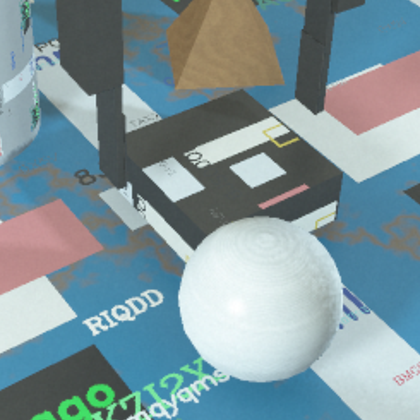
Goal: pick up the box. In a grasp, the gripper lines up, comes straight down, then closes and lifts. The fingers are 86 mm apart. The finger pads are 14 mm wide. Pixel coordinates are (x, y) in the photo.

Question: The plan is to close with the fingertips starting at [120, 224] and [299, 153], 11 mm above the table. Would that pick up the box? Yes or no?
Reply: Yes
